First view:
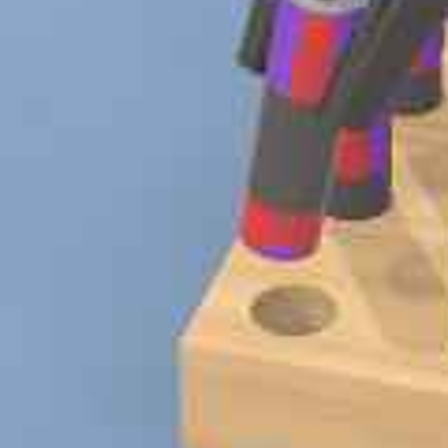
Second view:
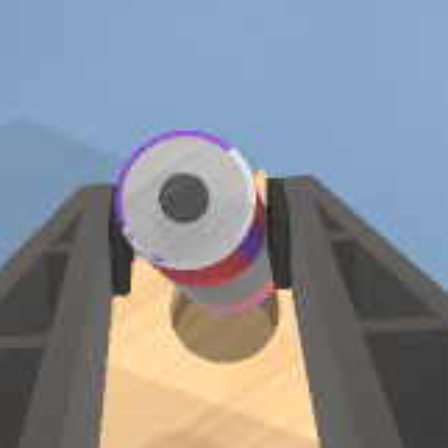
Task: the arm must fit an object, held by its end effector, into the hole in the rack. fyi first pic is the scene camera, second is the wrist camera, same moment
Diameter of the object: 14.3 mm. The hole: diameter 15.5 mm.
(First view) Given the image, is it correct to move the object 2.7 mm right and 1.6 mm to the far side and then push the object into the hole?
Not yet. Tilt the object's tail end 8° left, pivoting on its tip. Then make that move, and push it straight in.
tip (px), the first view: [278, 238]
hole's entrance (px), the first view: [294, 310]
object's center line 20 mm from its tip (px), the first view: [296, 142]
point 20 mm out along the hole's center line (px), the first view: [294, 215]
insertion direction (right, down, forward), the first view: [0.00, 0.85, 0.53]
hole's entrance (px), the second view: [224, 308]
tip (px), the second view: [228, 259]
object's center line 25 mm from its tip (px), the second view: [209, 233]
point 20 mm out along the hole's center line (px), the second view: [225, 277]
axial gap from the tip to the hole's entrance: 16.4 mm
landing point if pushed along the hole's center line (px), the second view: [227, 286]
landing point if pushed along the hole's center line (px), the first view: [278, 315]
